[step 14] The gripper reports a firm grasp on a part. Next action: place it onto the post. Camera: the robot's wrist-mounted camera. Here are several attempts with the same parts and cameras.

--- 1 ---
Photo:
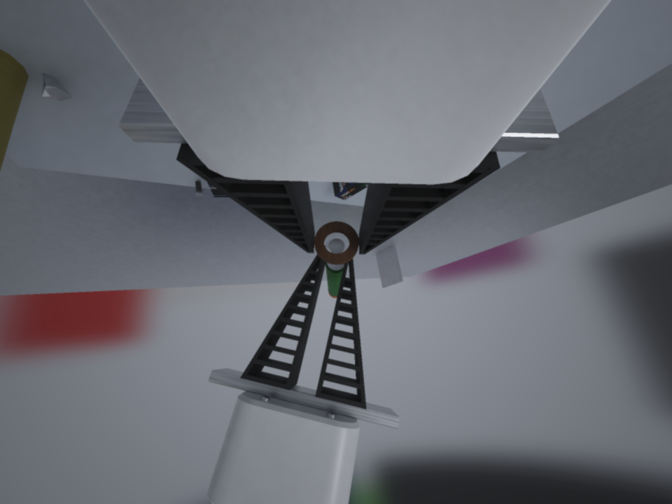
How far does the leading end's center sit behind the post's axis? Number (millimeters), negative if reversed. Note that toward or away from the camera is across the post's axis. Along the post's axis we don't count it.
0.0
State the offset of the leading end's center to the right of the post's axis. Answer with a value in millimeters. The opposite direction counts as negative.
0.0
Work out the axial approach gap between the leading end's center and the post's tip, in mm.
3.2

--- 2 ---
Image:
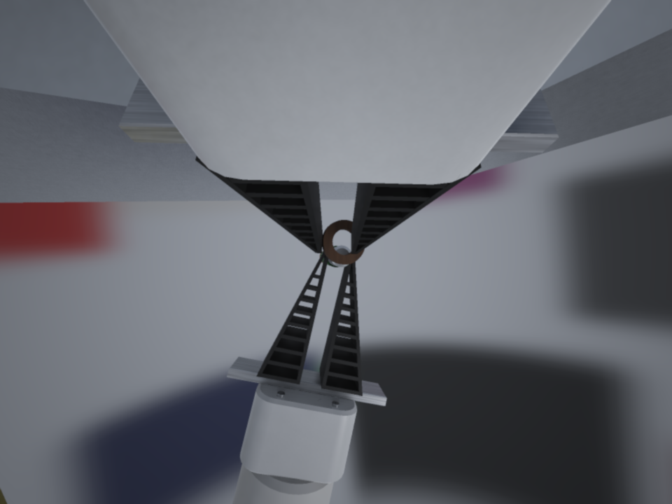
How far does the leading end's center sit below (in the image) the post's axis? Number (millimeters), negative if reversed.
-8.6
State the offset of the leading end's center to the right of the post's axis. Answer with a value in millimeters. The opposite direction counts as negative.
-0.1
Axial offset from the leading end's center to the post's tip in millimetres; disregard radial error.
Unclear when looking along the axis: roughly 2 to 18 mm. A side view would help.

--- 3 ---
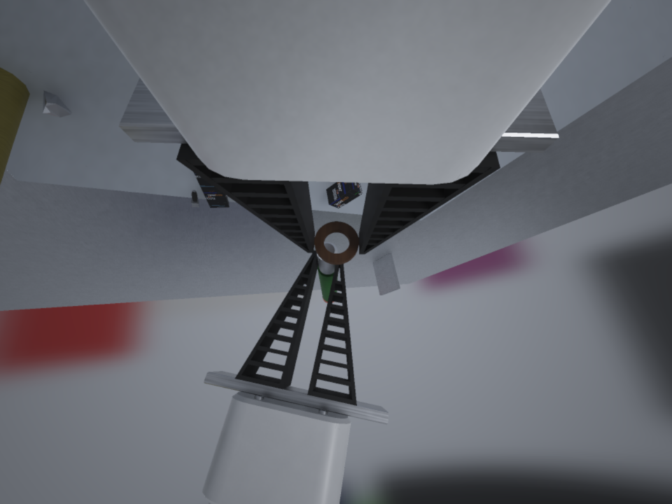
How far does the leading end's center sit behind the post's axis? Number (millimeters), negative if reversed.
-0.7
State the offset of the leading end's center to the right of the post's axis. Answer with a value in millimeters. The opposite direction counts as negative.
6.3
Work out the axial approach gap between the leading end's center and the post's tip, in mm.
11.6

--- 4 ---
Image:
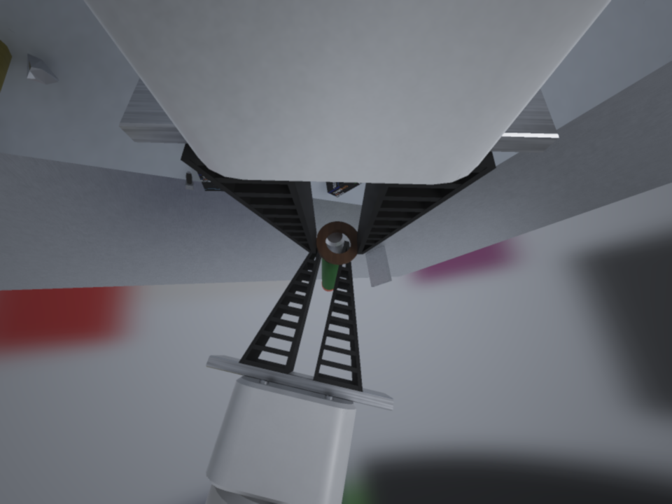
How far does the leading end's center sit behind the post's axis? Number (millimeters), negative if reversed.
-7.3
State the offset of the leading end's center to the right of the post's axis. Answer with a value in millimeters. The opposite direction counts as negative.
2.8
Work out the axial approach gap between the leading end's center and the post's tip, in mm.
4.1

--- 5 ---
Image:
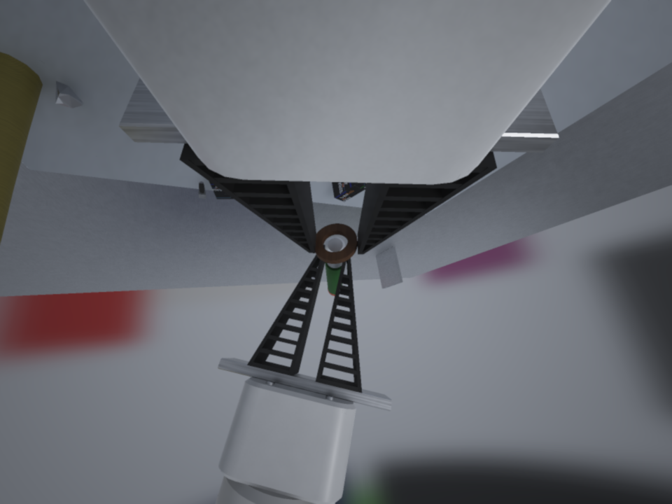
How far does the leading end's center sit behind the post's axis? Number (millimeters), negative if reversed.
-6.2
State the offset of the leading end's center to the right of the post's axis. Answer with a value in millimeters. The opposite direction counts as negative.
0.5
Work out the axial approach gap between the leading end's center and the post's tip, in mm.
15.0

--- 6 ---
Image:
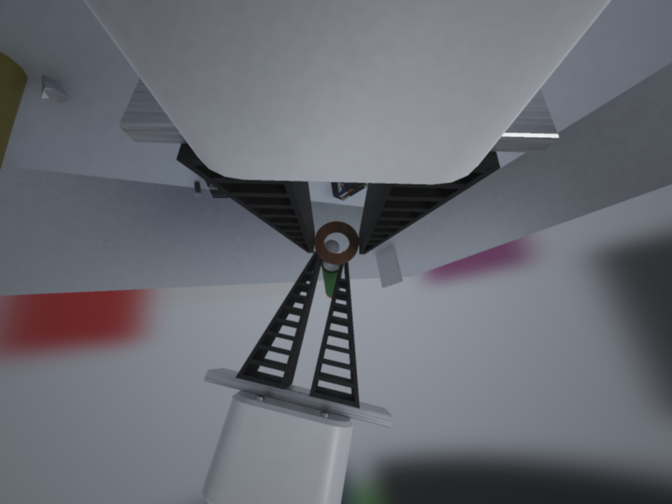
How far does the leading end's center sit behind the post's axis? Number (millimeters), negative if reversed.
0.0
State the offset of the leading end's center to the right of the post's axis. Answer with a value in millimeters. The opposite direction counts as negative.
3.3
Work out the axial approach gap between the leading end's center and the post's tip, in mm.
5.3

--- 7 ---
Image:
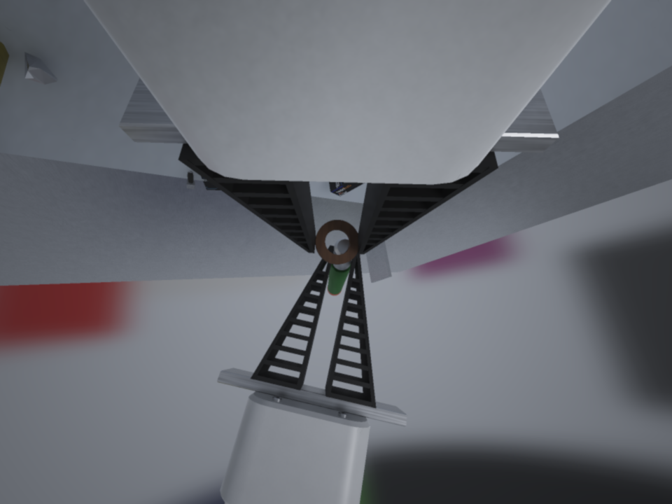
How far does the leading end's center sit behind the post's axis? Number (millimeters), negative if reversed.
0.0
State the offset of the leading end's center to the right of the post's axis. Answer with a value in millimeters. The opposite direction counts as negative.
-5.8
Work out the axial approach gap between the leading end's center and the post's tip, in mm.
3.8

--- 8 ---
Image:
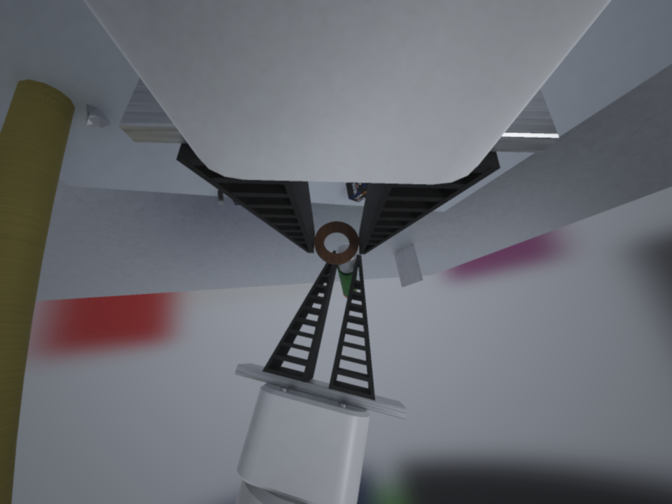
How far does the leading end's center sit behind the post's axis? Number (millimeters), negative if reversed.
-1.0
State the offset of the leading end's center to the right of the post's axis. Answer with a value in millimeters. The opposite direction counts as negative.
-5.3
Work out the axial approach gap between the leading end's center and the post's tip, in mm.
17.2
